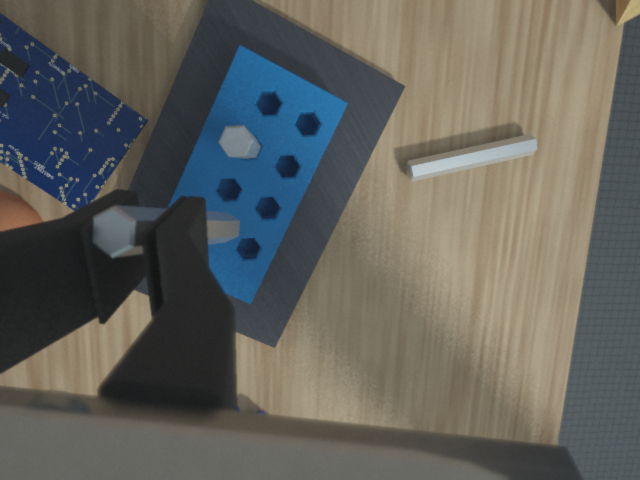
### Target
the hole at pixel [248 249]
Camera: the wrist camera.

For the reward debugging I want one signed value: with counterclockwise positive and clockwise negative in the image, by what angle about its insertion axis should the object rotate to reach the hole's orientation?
-22°
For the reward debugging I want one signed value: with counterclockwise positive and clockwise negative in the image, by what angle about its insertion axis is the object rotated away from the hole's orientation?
22°
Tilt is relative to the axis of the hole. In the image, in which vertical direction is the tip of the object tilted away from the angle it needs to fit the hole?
Down
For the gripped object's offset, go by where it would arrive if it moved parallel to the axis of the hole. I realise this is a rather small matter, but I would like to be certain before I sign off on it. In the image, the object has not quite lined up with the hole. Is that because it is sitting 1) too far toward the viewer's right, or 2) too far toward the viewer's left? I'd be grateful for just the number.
2
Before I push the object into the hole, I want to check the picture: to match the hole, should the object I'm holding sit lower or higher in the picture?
lower
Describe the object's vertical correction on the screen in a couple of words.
Move it down
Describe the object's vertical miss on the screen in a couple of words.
Too far up
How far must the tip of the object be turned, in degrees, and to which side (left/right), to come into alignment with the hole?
13 degrees, left
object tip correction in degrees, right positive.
-13
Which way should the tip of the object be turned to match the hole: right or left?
Left
